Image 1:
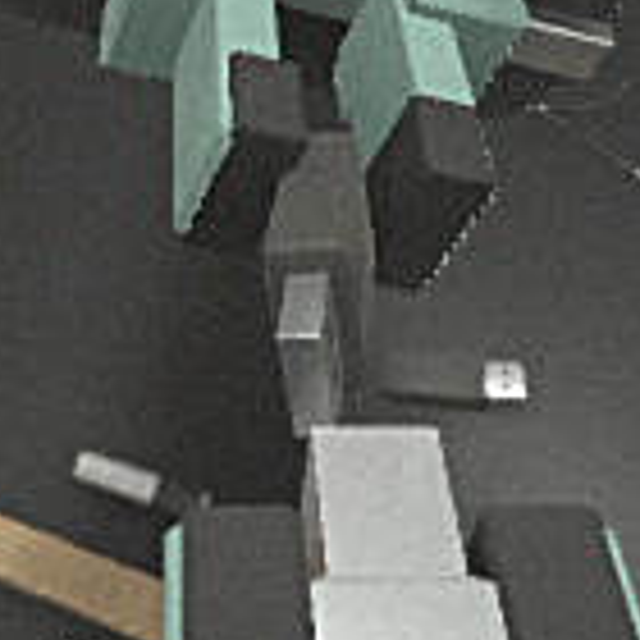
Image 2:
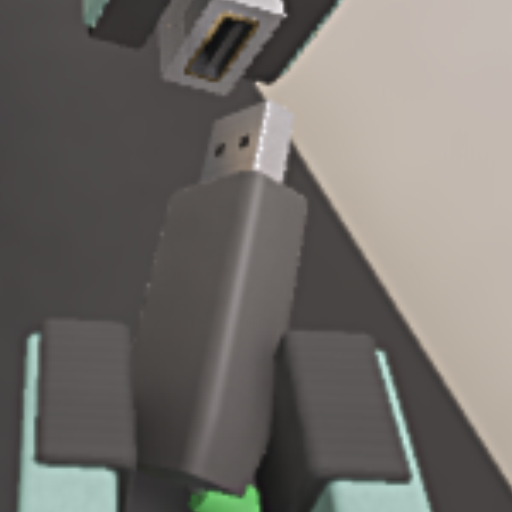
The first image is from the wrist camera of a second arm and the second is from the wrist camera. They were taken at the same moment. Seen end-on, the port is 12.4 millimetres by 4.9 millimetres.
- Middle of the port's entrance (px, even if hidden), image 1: [363, 484]
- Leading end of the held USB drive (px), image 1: [307, 387]
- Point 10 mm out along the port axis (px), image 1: [350, 390]
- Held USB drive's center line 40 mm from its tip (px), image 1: [330, 203]
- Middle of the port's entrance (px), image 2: [220, 48]
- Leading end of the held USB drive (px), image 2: [252, 117]
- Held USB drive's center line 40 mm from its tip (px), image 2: [188, 422]
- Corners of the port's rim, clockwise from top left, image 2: [224, 15], [255, 24], [217, 79], [187, 71]
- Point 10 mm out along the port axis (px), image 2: [228, 100]
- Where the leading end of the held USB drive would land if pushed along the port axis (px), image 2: [242, 59]
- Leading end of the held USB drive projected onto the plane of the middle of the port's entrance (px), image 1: [317, 490]
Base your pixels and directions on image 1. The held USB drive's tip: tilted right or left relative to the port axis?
Left
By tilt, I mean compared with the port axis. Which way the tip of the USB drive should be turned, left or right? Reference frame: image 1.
It should be turned to the right.
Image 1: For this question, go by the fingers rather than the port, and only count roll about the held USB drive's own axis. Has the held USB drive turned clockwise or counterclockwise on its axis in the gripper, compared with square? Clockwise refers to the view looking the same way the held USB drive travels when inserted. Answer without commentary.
Clockwise
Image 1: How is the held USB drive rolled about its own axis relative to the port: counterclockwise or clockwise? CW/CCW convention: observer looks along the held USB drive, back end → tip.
Clockwise
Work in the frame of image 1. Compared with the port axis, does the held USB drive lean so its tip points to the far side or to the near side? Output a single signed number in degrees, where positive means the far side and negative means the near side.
-19
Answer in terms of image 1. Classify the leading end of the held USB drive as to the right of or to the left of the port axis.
Left
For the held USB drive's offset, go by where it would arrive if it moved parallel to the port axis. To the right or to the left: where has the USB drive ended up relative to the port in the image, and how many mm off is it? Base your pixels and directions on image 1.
To the left, 4.2 mm
